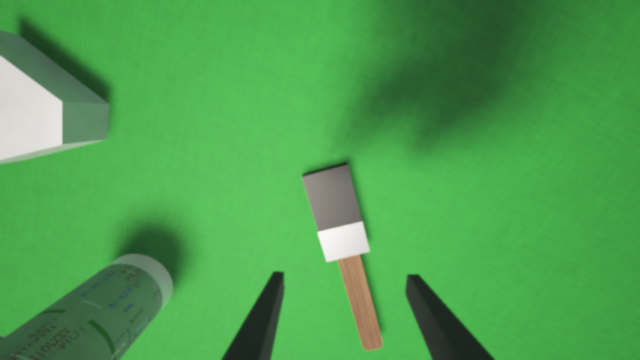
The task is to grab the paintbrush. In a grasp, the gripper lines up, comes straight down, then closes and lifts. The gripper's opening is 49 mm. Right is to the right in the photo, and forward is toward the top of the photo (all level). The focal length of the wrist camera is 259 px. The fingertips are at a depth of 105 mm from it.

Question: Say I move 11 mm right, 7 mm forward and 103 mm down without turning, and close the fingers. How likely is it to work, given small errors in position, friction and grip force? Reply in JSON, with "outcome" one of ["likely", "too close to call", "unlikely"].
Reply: {"outcome": "unlikely"}
